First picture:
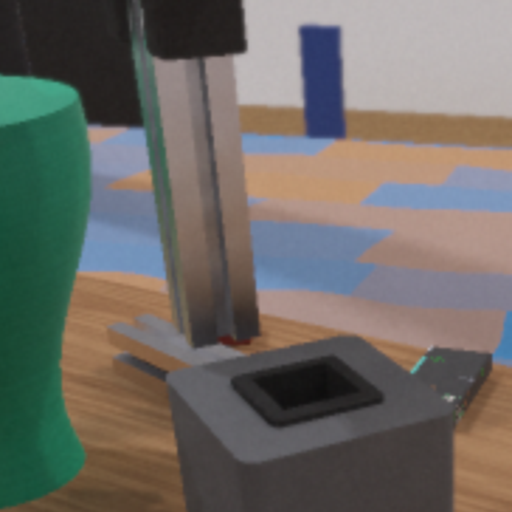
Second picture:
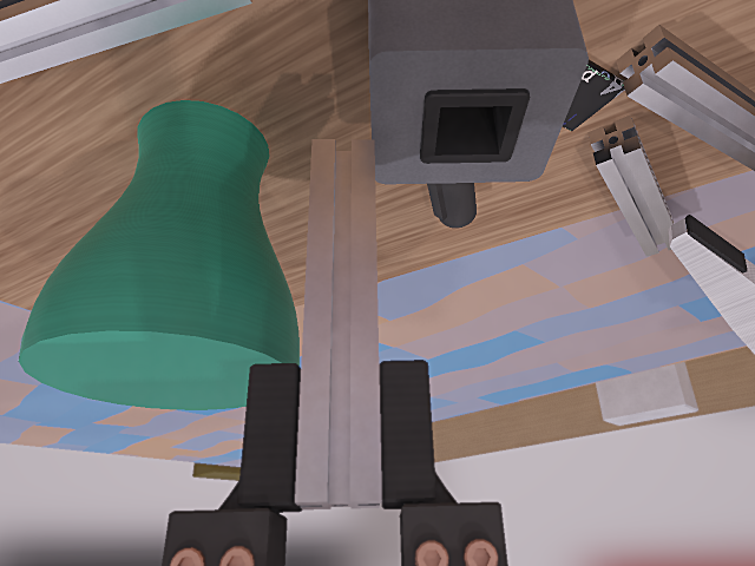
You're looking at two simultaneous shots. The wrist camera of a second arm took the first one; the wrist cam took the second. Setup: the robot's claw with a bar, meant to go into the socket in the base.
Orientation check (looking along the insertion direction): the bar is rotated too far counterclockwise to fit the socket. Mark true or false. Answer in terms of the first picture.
False

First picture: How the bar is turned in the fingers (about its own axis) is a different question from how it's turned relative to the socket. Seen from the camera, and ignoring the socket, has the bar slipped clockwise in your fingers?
Yes

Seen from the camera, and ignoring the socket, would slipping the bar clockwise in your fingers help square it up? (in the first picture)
No

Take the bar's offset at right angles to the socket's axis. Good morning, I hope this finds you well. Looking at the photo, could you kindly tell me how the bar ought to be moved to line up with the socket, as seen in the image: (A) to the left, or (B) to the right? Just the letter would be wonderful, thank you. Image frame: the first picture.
B

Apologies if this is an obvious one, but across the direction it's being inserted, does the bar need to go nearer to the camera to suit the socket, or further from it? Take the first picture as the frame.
nearer

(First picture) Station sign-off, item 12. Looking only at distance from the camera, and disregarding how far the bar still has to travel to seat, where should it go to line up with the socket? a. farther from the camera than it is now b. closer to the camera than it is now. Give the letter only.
b
